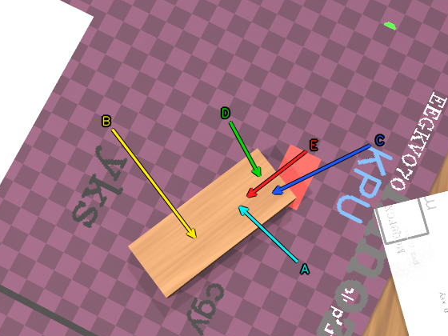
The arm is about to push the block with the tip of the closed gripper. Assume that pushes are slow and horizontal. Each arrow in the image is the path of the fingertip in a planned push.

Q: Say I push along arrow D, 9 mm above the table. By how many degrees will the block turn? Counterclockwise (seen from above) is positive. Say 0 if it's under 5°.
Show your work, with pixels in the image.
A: The push goes from (230, 122) to (258, 175).
In the image, it goes mostly down.
The center of mass is at (212, 223).
The push's line passes right of the center of mass.
Pushing down, right of the center of mass, turns it clockwise.
Answer: -20
